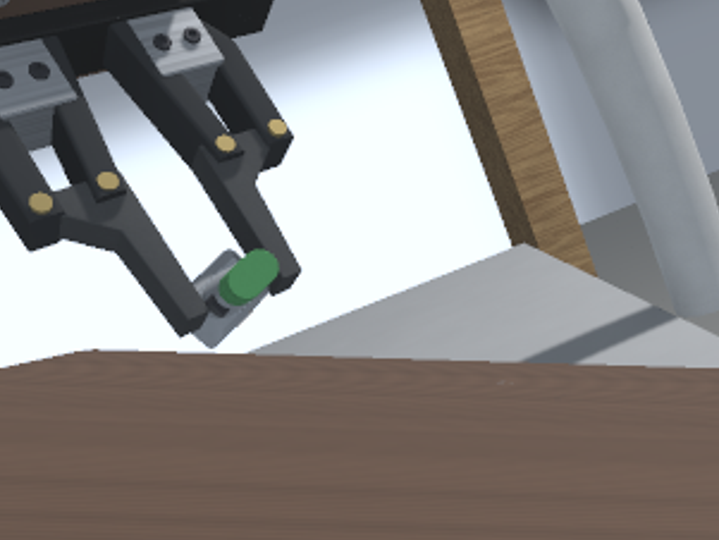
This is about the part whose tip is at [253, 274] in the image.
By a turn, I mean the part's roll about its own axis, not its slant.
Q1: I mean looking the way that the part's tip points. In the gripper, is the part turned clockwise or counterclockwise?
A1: Clockwise

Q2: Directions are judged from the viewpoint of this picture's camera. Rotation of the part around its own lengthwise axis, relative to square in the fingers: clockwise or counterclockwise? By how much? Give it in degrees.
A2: 20 degrees counterclockwise
